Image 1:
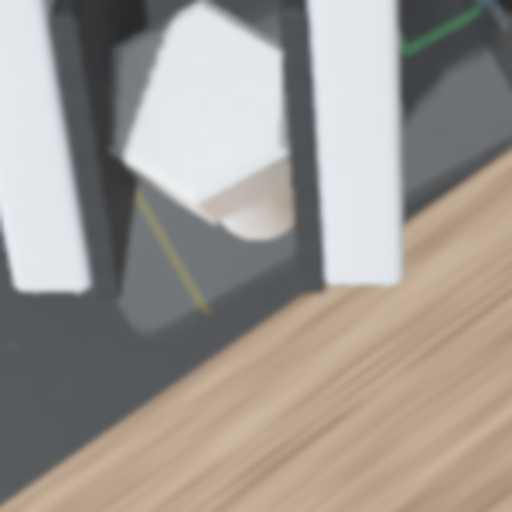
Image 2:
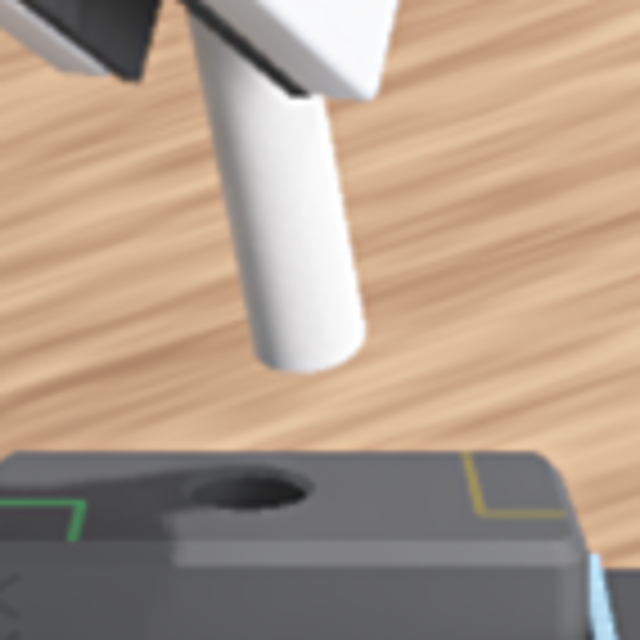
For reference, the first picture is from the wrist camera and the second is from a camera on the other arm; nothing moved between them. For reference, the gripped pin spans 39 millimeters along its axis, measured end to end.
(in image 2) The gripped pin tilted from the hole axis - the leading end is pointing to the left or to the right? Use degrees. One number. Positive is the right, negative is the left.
9
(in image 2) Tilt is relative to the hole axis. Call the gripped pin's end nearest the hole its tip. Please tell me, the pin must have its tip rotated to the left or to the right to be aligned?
To the left.
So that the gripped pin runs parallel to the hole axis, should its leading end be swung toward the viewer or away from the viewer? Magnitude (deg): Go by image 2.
Toward, 19°
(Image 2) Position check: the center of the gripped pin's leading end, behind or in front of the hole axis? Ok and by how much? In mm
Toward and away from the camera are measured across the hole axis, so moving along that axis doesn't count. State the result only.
0 mm
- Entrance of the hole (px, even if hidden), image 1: (310, 143)
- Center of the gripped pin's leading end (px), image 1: (259, 191)
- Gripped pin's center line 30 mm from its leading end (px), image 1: (217, 126)
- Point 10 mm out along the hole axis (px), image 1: (305, 171)
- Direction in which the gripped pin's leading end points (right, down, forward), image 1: [0.05, 0.26, 0.96]
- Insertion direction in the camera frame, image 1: [0.04, -0.11, 0.99]
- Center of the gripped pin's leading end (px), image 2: (307, 338)
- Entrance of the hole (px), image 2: (248, 487)
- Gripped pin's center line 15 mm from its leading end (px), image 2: (269, 135)
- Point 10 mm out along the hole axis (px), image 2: (248, 332)
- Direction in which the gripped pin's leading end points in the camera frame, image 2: [0.16, 0.93, 0.34]
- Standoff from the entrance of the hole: 10 mm
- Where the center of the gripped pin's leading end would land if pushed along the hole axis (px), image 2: (307, 489)
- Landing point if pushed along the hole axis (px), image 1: (267, 162)
